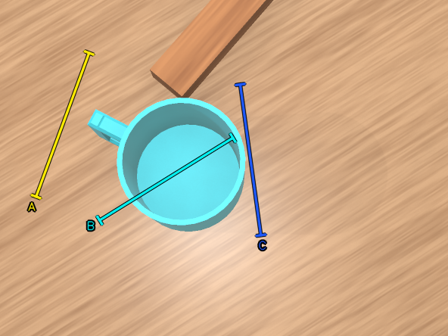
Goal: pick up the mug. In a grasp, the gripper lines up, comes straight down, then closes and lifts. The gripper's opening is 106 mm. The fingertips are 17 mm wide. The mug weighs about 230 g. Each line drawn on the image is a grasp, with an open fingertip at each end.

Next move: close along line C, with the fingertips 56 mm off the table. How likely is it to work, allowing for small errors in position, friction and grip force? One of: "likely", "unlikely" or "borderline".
unlikely
